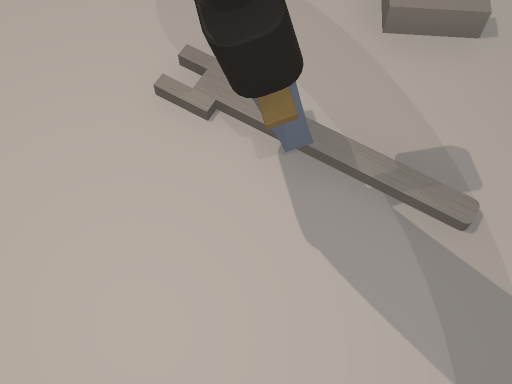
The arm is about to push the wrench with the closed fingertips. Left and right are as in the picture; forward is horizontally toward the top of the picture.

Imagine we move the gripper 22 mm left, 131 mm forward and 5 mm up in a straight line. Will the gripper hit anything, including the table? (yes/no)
no
